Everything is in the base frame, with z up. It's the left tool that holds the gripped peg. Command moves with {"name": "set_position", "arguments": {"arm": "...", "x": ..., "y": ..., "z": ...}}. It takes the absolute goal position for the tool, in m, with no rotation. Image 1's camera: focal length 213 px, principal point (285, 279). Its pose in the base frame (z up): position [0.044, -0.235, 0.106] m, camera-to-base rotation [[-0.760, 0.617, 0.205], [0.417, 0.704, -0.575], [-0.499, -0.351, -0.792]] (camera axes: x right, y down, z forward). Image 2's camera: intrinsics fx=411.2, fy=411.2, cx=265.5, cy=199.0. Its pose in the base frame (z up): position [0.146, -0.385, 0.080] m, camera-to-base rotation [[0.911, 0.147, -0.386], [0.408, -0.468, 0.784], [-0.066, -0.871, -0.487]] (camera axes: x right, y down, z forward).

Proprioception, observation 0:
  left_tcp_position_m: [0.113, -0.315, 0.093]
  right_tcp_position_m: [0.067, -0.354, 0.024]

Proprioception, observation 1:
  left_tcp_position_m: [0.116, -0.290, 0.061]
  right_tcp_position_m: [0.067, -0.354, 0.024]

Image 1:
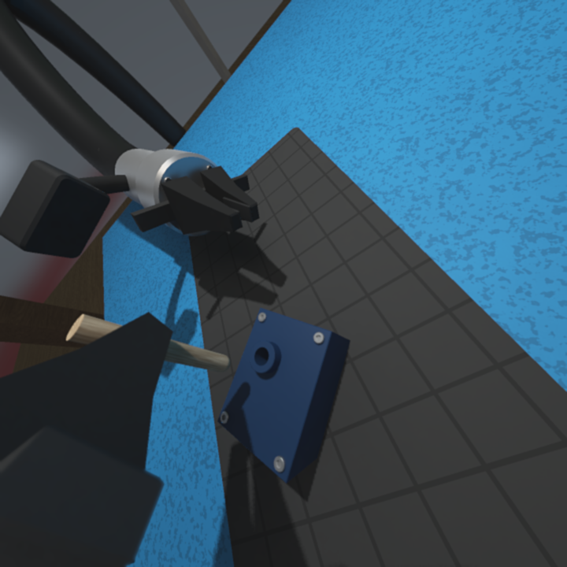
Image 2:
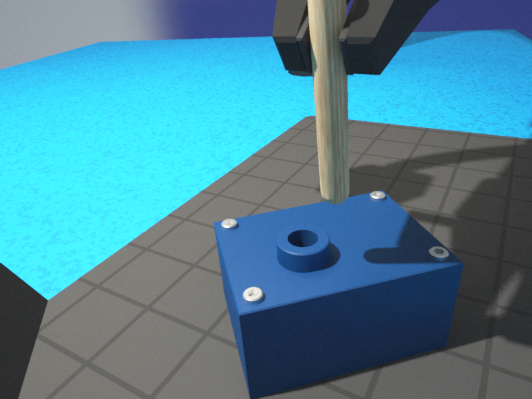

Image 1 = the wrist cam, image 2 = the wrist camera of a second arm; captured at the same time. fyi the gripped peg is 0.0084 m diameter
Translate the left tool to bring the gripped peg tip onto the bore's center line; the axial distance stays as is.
{"name": "set_position", "arguments": {"arm": "left", "x": 0.105, "y": -0.290, "z": 0.061}}

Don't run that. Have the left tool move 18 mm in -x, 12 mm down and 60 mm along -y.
{"name": "set_position", "arguments": {"arm": "left", "x": 0.098, "y": -0.350, "z": 0.049}}

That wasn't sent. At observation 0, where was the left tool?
[0.113, -0.315, 0.093]
